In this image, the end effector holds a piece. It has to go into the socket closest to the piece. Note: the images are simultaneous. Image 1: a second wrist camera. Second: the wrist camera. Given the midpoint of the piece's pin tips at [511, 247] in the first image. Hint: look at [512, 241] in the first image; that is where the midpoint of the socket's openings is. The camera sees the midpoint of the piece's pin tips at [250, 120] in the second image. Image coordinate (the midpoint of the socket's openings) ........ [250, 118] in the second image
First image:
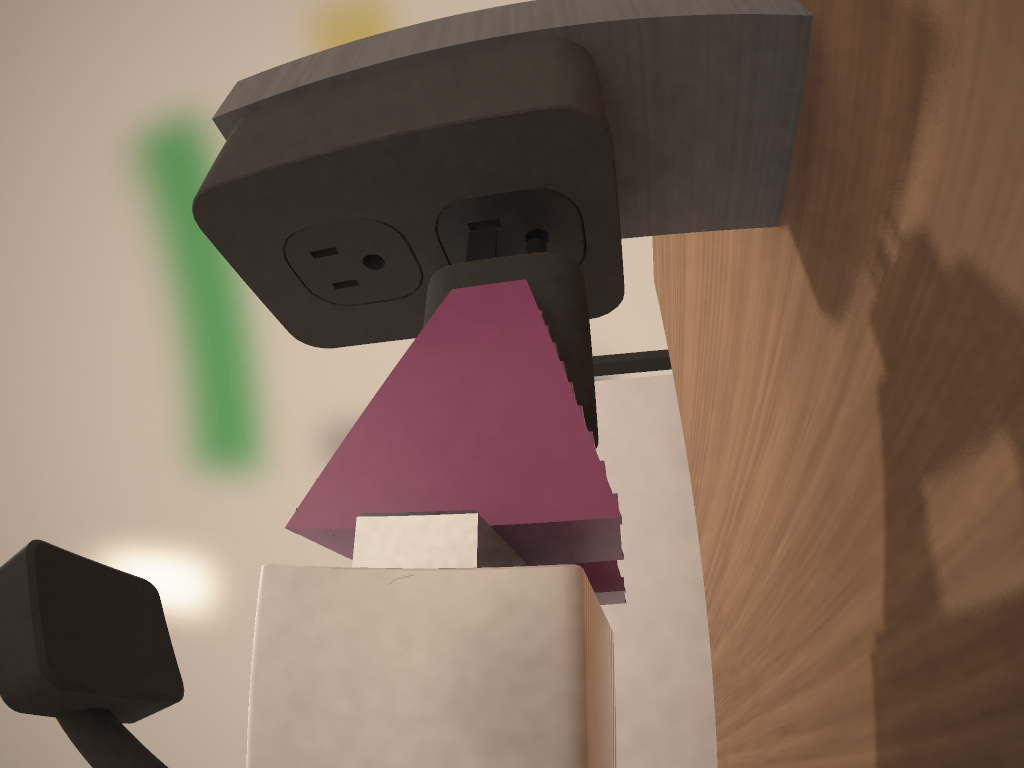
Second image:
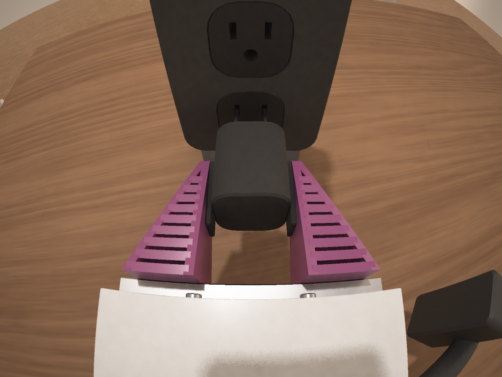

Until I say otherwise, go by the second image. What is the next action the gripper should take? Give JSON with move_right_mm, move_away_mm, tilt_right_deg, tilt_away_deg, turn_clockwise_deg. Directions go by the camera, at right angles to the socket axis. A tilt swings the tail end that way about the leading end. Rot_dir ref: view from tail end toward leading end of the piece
{"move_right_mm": 0.0, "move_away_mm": 0.3, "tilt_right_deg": 0, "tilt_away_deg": 0, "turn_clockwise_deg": 0}
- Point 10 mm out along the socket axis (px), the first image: [511, 273]
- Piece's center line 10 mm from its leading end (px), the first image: [510, 280]
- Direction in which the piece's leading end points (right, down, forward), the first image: [0.01, -0.86, 0.50]
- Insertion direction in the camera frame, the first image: [0.01, -0.87, 0.50]
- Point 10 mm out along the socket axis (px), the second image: [250, 134]
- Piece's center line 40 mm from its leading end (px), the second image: [250, 196]
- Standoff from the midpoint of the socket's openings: 2.0 mm
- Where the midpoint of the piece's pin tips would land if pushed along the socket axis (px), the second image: [250, 118]
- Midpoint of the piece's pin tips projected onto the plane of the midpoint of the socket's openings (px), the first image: [511, 241]
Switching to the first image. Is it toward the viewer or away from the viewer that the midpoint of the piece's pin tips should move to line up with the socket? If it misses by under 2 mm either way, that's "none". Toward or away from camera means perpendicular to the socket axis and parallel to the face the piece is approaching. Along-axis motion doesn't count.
none
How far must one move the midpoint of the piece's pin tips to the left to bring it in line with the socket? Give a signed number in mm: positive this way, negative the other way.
-0.3
